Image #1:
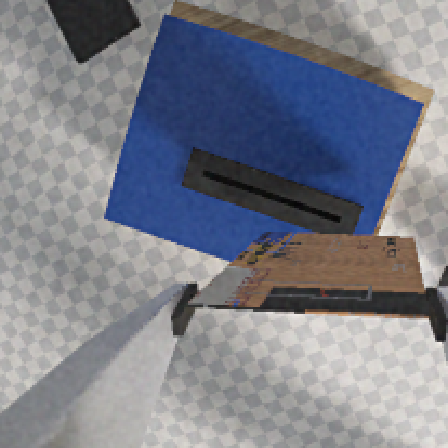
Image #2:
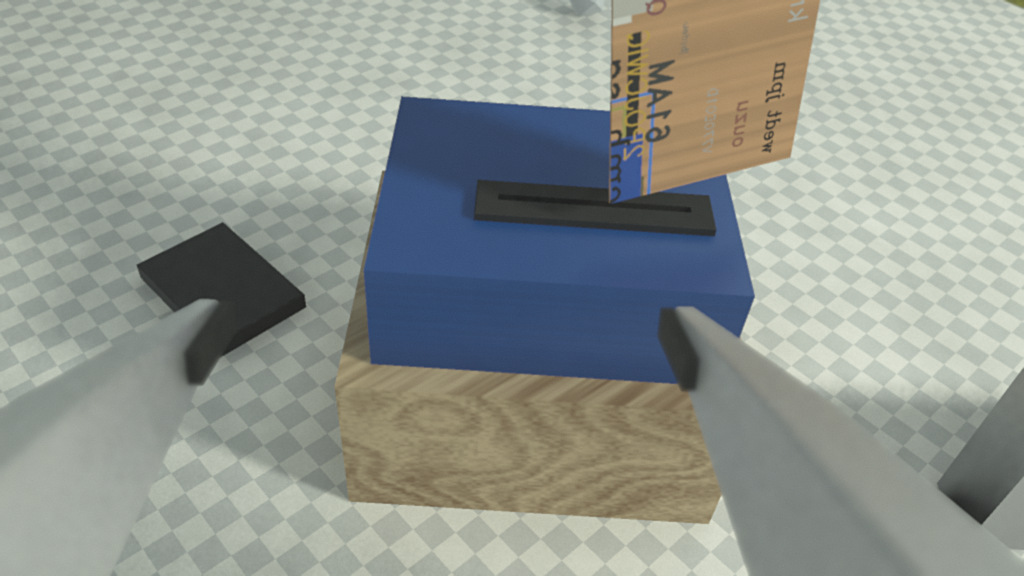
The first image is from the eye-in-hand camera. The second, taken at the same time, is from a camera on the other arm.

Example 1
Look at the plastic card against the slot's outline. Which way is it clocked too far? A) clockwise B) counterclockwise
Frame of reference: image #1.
B

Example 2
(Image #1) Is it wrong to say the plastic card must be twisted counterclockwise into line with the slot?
Yes

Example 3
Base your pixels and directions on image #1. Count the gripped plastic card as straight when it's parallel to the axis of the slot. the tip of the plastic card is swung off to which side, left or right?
right

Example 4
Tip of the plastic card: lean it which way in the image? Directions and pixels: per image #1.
Left

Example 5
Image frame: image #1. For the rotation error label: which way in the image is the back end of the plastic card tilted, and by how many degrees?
Left, 7°

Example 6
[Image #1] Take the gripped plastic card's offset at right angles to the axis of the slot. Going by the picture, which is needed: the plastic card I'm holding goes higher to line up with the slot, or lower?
higher

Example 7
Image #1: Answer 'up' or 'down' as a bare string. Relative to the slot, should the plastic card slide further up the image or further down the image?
up

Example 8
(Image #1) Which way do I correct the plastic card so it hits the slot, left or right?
left

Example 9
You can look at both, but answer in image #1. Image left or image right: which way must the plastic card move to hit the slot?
Image left

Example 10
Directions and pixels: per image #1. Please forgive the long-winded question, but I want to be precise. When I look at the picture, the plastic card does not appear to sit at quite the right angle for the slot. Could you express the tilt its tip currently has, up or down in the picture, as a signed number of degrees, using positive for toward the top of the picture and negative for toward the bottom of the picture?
-3°

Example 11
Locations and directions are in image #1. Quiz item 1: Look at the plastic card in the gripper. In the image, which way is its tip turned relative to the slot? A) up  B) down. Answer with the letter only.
B
